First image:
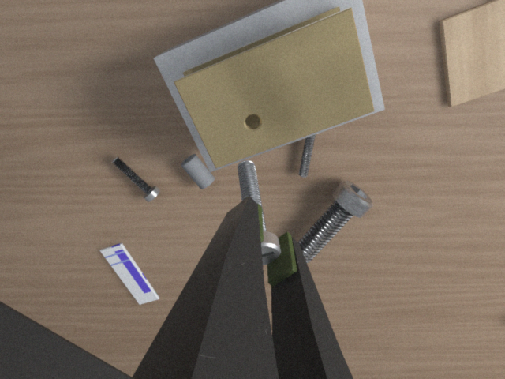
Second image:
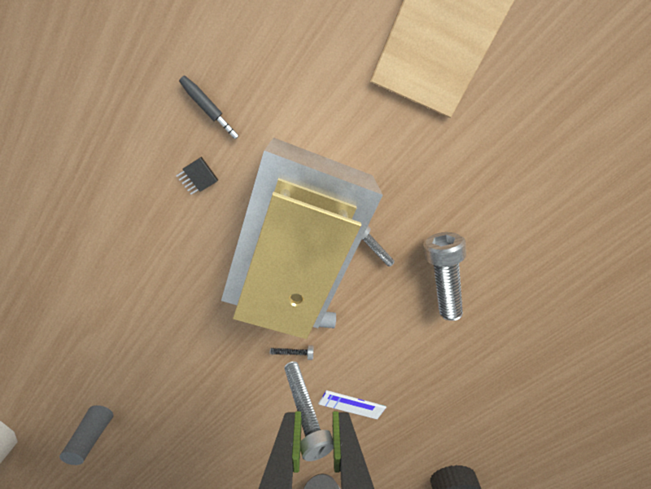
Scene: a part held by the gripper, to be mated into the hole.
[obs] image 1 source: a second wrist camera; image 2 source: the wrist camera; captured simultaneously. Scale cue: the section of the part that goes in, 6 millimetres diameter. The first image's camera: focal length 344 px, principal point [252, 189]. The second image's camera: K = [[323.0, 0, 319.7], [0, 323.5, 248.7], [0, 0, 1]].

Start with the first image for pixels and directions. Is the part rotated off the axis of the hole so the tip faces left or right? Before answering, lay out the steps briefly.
Tip at [246, 166]
10 mm back along its center line: [249, 188]
If it were straight, that would be at [245, 180]
The difference has a component of 4.1 px right
At about 3.23 px/mm, that's 4.1 / 3.23 = 1.3 mm
Its back end leans asin(1.3 / 10) = 7° that way, so its tip points left
Final answer: left
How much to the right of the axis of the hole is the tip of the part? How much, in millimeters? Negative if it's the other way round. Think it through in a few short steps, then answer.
Tip at [246, 166], hole at [252, 122]
Gap along the axis ≈ 39.5 mm
Pushed straight in, it lands at [247, 127]
Its miss has a component of 5.1 px left
Scale that way ≈ 2.32 px/mm
Offset = 5.1 / 2.32 = 2.2 mm
Final answer: -2.2
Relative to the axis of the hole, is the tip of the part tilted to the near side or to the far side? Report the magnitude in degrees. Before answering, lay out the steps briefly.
If it were straight, the part would be seen about 25° from end-on
It's seen about 45° from end-on
Its back end leans 45 - 25 = 20° to the far side, so its tip points to the near side
Final answer: near side, 20°
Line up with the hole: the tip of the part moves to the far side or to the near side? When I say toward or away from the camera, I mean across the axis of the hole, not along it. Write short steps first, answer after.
The first image: tip at [246, 166], hole at [252, 122]
The second image: tip at [291, 365], hole at [296, 299]
Let g be the gap along the axis, d the offset away from the first image's camera, and s the offset to the right in the first image
s ≈ -2.2 mm
In the first image it looks 14.2 mm out along the axis: 0.31 g + 0.95 d + 0.02 s = 14.2
In the second image it looks 26.6 mm out along the axis: 0.61 g + 0.47 d - 0.64 s = 26.6
Solving: g = 39.7 mm, d = 2.0 mm
Final answer: near side
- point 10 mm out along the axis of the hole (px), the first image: [252, 130]
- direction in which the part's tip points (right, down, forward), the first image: [-0.12, -0.75, 0.65]
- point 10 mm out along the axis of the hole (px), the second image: [294, 312]
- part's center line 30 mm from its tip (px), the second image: [315, 440]
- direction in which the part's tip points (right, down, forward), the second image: [-0.34, -0.57, 0.75]
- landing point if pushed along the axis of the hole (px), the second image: [296, 304]
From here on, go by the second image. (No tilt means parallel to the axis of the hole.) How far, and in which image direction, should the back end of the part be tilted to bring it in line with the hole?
20° to the left
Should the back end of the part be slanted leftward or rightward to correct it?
It should be slanted leftward.
